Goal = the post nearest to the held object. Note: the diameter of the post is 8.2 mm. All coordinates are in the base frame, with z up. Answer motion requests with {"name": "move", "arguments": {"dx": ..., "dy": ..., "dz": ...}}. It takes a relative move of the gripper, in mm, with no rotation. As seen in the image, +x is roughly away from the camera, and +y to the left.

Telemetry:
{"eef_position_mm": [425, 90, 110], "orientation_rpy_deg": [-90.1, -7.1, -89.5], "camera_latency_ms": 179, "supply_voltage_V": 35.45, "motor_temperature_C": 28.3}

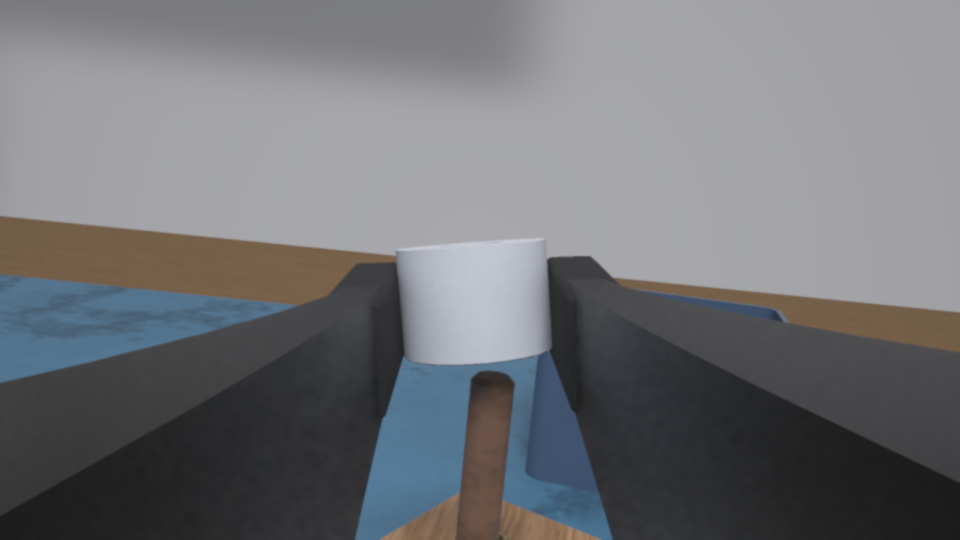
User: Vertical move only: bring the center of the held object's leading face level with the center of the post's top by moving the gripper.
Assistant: {"name": "move", "arguments": {"dx": 0, "dy": 0, "dz": -4}}

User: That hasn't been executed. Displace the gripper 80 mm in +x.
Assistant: {"name": "move", "arguments": {"dx": 80, "dy": 0, "dz": 0}}
